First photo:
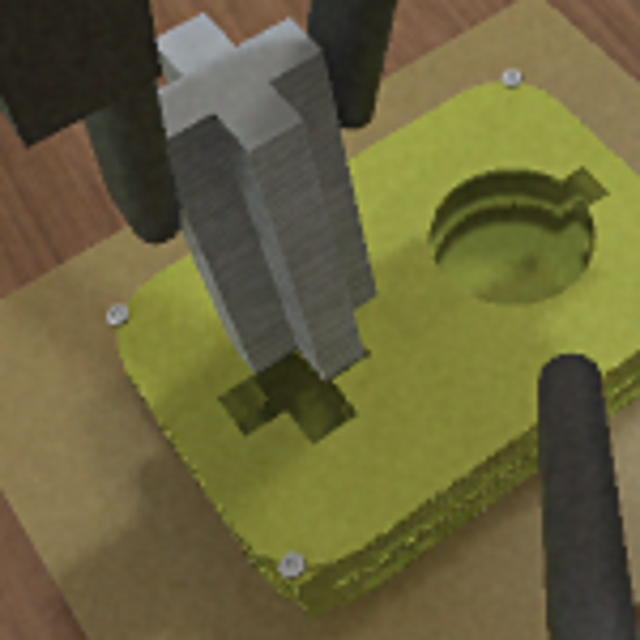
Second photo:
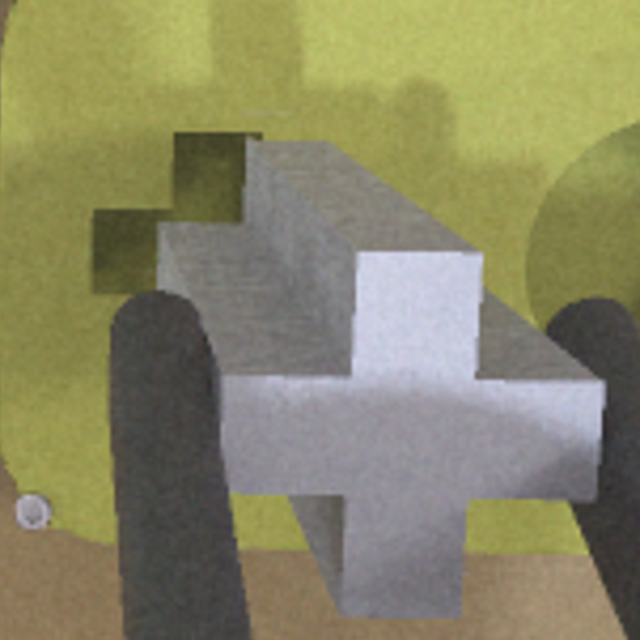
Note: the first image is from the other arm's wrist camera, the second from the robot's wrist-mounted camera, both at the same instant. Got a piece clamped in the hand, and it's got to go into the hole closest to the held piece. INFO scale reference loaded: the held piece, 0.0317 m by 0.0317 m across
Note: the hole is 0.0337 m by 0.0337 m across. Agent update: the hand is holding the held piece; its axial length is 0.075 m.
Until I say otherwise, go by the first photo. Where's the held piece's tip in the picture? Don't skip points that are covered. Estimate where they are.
(304, 318)
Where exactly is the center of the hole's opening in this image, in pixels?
(294, 375)
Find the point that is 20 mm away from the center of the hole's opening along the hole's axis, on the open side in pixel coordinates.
(280, 331)
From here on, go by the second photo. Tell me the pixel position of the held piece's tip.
(282, 264)
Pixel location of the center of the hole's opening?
(214, 254)
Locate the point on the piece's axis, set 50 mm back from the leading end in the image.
(355, 363)
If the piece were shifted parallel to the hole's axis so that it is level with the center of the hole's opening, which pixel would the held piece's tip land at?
(265, 238)
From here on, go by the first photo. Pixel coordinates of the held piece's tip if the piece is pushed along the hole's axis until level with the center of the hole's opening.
(314, 352)
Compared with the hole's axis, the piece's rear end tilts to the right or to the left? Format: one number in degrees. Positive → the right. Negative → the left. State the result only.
-1.0
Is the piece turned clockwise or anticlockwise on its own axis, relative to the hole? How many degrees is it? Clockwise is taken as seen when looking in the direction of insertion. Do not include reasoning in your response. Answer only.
0.0°
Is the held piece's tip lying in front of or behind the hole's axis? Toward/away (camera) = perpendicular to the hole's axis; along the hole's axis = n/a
behind
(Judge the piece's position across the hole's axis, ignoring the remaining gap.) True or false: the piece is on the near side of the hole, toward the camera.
False
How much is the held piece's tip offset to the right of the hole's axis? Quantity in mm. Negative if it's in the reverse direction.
5.8
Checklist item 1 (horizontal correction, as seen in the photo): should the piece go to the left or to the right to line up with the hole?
Left
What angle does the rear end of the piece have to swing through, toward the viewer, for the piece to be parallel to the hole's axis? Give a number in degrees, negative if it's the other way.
1.8
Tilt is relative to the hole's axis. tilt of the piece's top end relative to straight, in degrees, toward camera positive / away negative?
-1.8°
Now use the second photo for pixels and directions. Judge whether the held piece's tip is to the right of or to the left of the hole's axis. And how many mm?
right, 6.9 mm
